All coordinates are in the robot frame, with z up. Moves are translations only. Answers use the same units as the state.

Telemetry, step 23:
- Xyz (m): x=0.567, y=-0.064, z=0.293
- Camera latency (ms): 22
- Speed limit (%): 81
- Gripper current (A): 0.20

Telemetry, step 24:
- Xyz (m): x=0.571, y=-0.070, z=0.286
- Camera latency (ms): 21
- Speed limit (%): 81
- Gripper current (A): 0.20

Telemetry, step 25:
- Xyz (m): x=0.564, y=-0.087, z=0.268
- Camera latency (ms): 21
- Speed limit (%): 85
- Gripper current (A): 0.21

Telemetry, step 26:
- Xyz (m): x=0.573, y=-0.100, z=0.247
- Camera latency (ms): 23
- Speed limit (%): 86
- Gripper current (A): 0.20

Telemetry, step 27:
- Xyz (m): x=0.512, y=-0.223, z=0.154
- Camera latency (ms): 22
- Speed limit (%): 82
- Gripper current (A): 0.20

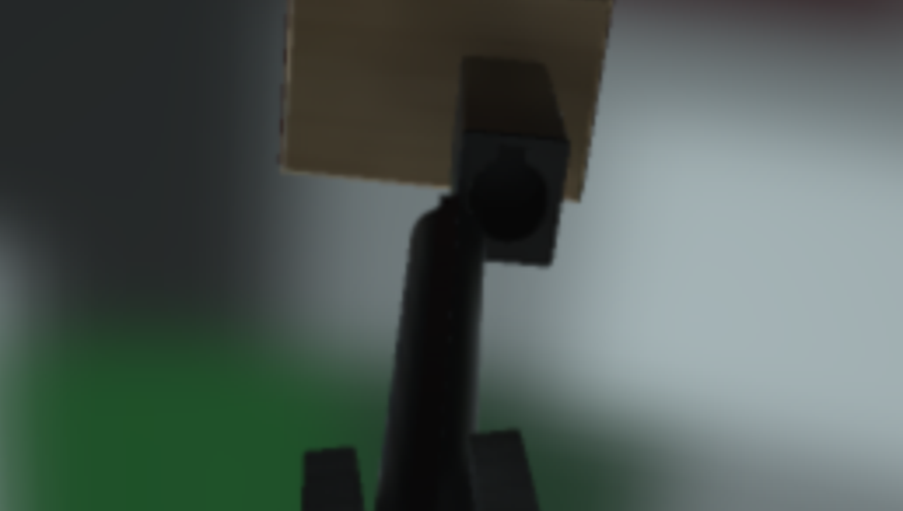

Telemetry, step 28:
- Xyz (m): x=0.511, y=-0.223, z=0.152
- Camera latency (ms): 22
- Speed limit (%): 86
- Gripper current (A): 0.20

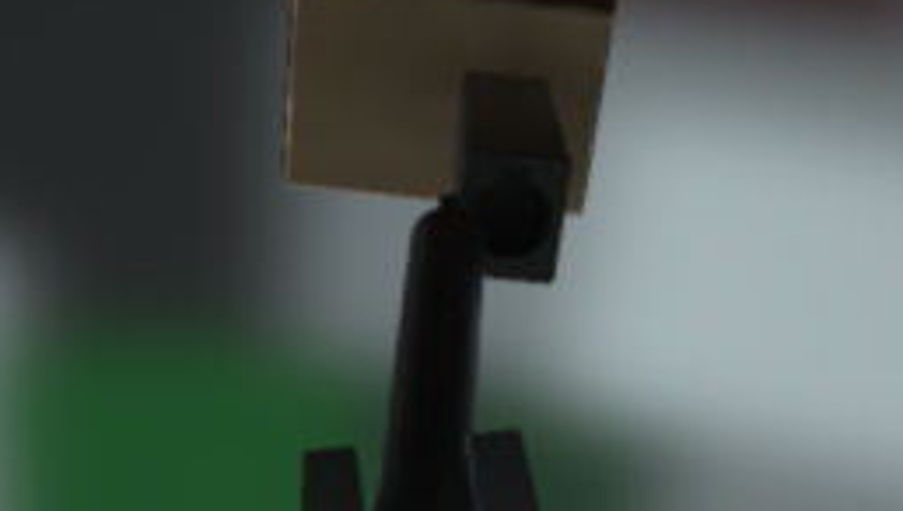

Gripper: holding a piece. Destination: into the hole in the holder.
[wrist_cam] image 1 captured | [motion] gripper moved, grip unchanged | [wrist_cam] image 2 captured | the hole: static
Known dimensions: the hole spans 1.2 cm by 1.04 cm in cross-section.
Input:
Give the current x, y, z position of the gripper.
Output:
x=0.511, y=-0.223, z=0.152
